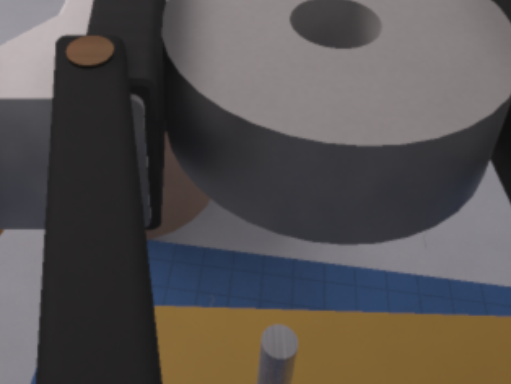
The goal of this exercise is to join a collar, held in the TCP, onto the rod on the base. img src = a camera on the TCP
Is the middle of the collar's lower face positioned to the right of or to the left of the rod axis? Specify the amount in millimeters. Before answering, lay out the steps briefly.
Leading end at (321, 116), rod at (279, 341)
Gap along the axis ≈ 52.6 mm
Pushed straight on, it lands at (288, 332)
Its miss has a component of 7.2 px to the right
Scale that way ≈ 5.72 px/mm
Offset = 7.2 / 5.72 = 1.3 mm
So: right, 1.3 mm
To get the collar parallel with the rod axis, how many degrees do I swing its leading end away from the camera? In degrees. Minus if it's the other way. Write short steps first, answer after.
If it were straight, the collar would be seen about 48° from end-on
It's seen about 48° from end-on
Its tail end leans 48 - 48 = 0°
So: 0
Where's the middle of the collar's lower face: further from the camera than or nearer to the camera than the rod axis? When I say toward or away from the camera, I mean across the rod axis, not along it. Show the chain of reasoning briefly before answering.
Leading end at (321, 116), rod at (279, 341)
Gap along the axis ≈ 52.6 mm
Pushed straight on, it lands at (288, 332)
Its miss has a component of 10.6 px further from the camera
Scale that way ≈ 5.18 px/mm
Offset = 10.6 / 5.18 = 2.0 mm
So: further
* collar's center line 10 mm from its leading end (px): (330, 56)
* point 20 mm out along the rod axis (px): (289, 274)
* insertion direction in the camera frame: [0.00, 0.80, 0.60]
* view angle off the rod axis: 30°
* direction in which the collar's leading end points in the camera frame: [0.01, 0.80, 0.60]
